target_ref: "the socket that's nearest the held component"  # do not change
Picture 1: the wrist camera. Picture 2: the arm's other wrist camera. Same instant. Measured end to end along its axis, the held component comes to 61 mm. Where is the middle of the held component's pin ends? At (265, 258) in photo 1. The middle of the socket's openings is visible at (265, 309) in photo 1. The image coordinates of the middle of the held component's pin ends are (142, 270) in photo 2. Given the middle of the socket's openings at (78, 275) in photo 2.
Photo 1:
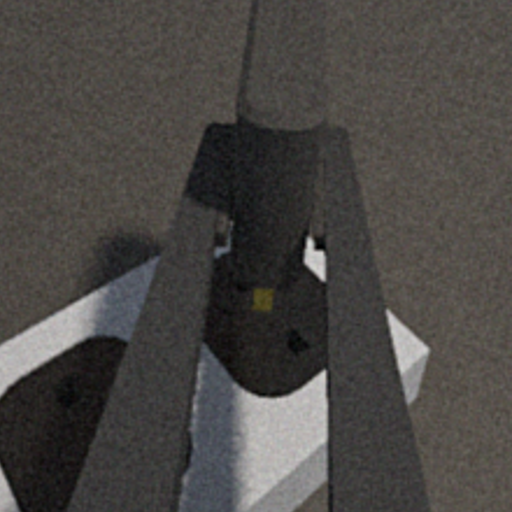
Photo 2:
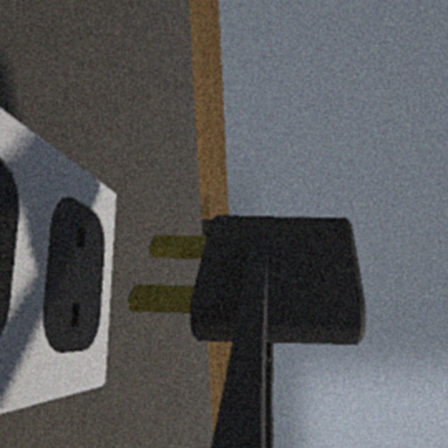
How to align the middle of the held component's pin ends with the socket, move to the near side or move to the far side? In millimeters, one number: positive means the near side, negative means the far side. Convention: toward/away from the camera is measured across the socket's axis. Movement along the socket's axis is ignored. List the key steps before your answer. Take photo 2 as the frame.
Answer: Photo 2: tip at (142, 270), socket at (78, 275)
Photo 1: tip at (265, 258), socket at (265, 309)
Let g be the gap along the axis, d the offset away from photo 2's camera, and s the offset downward in photo 2
s ≈ -1.0 mm
In photo 2 it looks 16.7 mm out along the axis: 0.9 g + 0.43 d = 16.7
In photo 1 it looks -0.2 mm across the axis (right is positive): 0.7 d + 0.72 s = -0.2
Solving: g = 18.2 mm, d = 0.7 mm
=> 0.7
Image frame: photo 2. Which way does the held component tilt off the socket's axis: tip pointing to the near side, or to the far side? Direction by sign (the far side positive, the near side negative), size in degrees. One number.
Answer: -2
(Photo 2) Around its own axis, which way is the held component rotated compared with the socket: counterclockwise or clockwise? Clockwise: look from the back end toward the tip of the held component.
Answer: clockwise
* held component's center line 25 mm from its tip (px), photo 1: (272, 183)
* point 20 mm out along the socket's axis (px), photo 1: (266, 258)
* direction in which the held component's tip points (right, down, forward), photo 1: [-0.09, 0.79, 0.60]
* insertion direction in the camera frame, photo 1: [-0.04, 0.80, 0.60]
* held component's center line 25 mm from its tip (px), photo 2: (229, 272)
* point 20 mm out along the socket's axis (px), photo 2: (147, 273)
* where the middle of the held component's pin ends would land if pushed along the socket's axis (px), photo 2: (79, 271)
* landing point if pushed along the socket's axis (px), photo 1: (265, 305)
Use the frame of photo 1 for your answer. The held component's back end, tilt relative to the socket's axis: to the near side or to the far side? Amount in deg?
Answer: 1° to the near side
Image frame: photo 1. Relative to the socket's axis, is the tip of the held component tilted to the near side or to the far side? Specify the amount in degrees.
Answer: 1° to the far side
